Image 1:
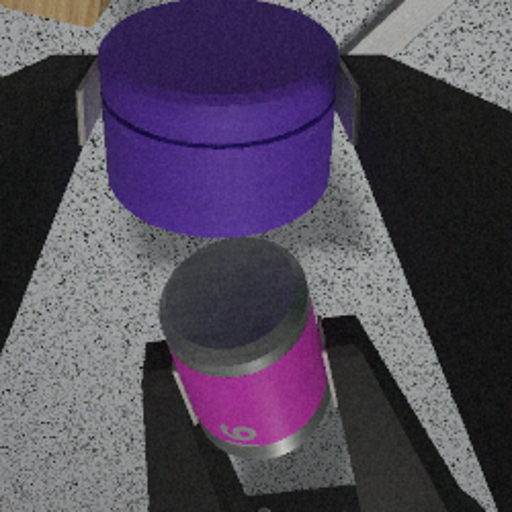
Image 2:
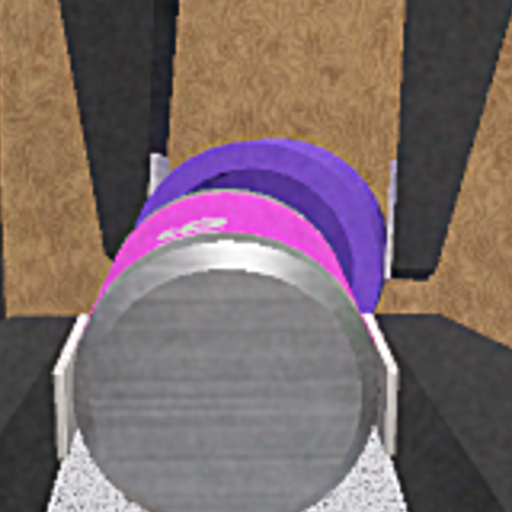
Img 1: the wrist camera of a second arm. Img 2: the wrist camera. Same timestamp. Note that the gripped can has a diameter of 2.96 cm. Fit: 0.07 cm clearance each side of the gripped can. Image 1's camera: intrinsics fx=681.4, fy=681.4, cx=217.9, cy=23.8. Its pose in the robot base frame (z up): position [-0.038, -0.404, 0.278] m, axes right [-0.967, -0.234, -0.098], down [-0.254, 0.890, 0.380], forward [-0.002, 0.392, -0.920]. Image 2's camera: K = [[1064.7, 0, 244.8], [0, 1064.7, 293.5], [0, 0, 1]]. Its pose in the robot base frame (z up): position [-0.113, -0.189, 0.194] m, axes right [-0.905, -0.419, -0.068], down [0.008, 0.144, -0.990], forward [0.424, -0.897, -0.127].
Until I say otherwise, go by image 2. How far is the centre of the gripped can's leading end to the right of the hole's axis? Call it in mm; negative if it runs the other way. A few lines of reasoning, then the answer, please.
Leading end at (225, 303), hole at (252, 270)
Gap along the axis ≈ 29.3 mm
Pushed straight in, it lands at (266, 270)
Its miss has a component of 14.8 px to the right
Scale that way ≈ 6.48 px/mm
Offset = 14.8 / 6.48 = 2.3 mm
=> 2.3
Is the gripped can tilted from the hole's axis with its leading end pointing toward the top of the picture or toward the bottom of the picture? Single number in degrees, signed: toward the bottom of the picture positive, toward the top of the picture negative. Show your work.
Leading end at (225, 303)
30 mm back along its center line: (226, 385)
If it were straight, that would be at (160, 354)
The difference has a component of 29.5 px toward the bottom of the picture
At about 9.96 px/mm, that's 29.5 / 9.96 = 3.0 mm
Its back end leans asin(3.0 / 30) = 6° that way, so its leading end points toward the top of the picture
=> -6
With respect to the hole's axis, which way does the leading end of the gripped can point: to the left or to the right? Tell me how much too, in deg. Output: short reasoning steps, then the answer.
Leading end at (225, 303)
30 mm back along its center line: (226, 385)
If it were straight, that would be at (160, 354)
The difference has a component of 63.6 px to the right
At about 9.94 px/mm, that's 63.6 / 9.94 = 6.4 mm
Its back end leans asin(6.4 / 30) = 12° that way, so its leading end points to the left
=> Left, 12 deg
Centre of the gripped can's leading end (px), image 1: (230, 288)
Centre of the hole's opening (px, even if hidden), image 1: (218, 162)
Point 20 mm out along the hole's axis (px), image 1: (218, 250)
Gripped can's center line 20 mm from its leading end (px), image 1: (250, 353)
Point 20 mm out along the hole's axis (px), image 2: (223, 291)
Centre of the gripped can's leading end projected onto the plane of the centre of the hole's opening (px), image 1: (231, 162)
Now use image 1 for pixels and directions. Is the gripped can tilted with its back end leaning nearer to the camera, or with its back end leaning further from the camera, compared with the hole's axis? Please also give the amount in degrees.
Further, 6 deg
